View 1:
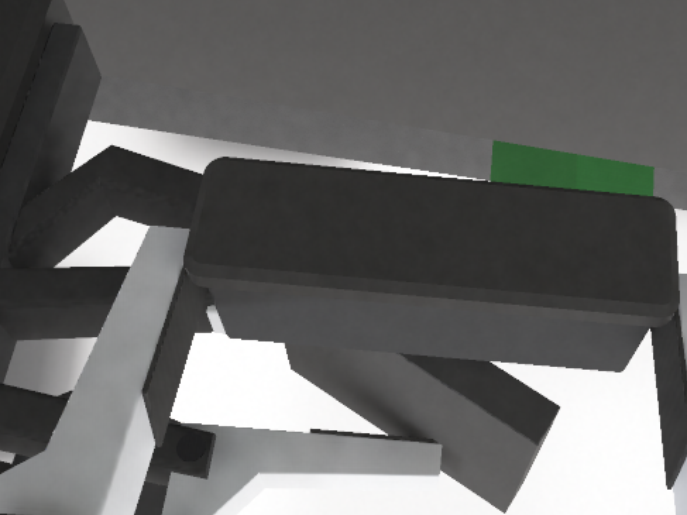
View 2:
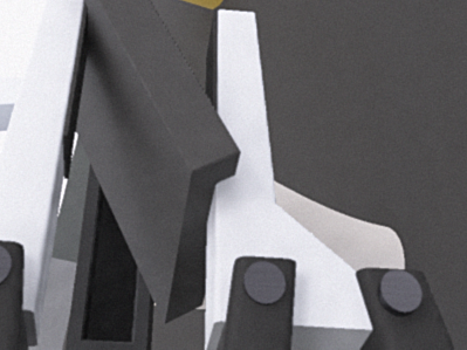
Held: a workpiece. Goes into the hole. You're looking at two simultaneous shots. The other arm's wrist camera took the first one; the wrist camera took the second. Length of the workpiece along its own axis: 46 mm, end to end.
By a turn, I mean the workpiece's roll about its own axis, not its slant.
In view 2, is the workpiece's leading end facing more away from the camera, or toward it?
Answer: away
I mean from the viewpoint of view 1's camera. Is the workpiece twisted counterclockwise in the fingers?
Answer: no
